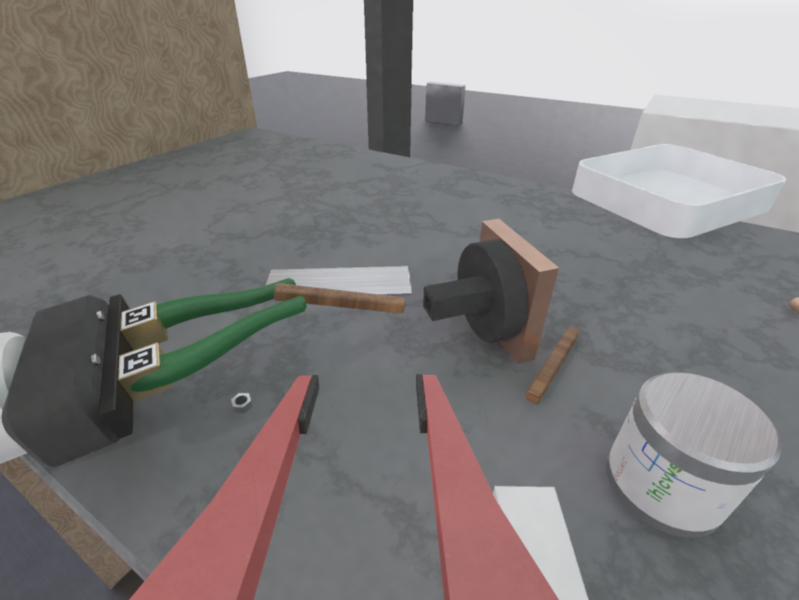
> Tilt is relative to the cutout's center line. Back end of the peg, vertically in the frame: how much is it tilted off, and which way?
17°, up
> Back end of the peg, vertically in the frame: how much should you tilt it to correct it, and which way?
17°, down
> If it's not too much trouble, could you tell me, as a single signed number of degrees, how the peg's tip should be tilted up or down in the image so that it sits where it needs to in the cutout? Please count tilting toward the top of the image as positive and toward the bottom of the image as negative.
+17°
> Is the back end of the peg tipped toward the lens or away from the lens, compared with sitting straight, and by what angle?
Away from the lens, 4°
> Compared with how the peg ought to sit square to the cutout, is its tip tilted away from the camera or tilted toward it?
Toward it
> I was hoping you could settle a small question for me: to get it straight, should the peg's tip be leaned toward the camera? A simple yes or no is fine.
No
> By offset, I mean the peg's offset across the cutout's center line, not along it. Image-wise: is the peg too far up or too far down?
Too far up
